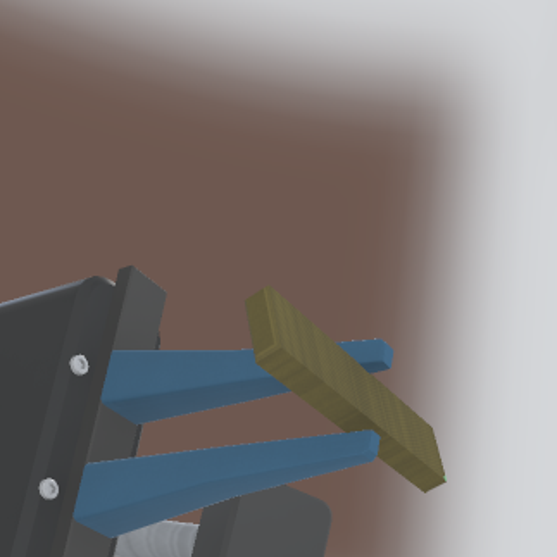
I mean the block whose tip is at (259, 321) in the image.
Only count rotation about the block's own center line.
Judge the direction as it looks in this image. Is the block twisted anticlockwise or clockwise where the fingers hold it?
anticlockwise
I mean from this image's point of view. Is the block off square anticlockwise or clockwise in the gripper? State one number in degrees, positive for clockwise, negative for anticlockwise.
-22
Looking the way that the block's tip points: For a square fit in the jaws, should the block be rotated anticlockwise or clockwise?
anticlockwise
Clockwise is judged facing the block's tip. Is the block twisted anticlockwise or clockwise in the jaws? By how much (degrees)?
22 deg anticlockwise
